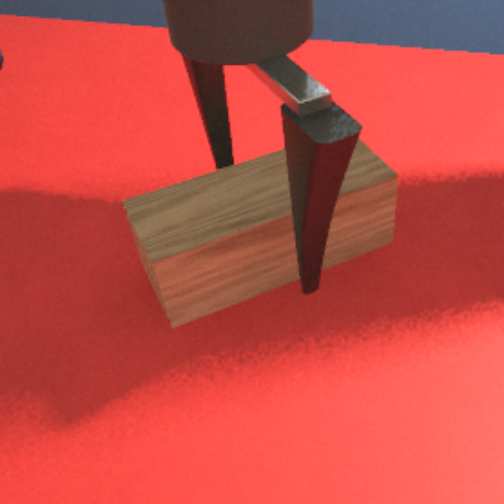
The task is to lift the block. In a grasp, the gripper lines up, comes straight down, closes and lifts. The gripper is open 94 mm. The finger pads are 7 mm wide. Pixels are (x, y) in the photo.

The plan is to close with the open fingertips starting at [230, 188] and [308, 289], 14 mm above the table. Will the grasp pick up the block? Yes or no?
Yes
